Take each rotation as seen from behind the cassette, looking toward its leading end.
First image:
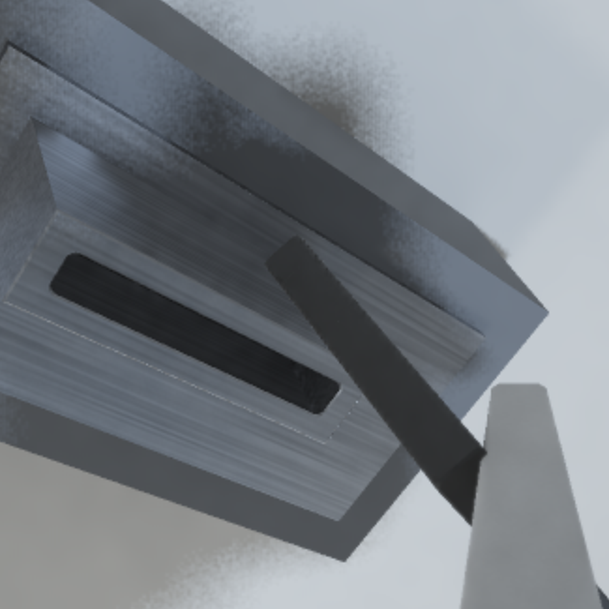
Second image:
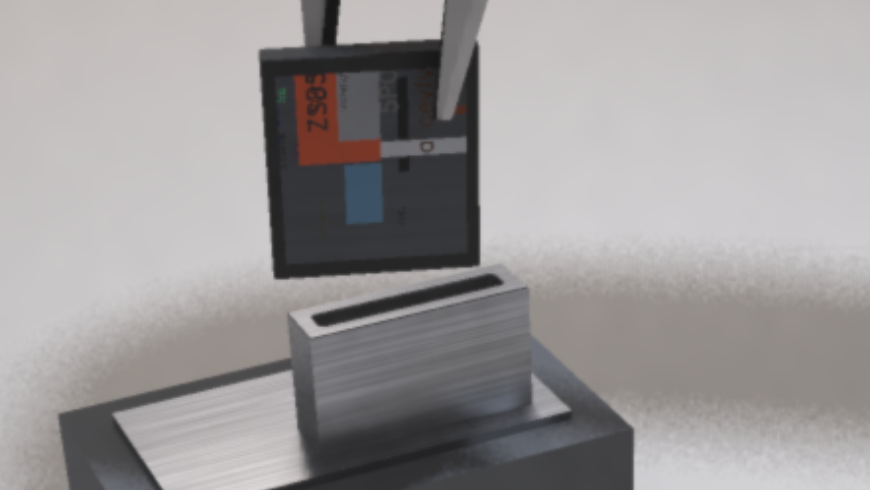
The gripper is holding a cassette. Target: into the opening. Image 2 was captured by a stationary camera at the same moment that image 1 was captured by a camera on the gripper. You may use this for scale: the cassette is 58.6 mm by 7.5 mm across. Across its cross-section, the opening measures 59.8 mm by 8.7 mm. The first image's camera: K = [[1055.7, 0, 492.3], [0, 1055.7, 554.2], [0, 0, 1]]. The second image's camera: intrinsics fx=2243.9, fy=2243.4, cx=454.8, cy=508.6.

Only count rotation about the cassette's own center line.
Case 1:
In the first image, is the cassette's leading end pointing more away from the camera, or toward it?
Away
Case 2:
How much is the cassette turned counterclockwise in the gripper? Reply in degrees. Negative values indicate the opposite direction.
+29
